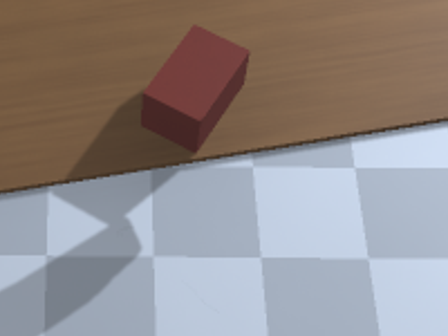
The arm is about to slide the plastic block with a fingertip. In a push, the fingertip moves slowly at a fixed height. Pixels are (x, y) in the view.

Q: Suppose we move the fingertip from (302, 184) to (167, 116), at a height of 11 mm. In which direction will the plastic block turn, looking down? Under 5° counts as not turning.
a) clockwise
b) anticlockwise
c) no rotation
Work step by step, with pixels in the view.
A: In the view, it goes mostly left.
The center of mass is at (195, 88).
The push's line passes below the center of mass.
Pushing left, below the center of mass, turns it clockwise.
Answer: a
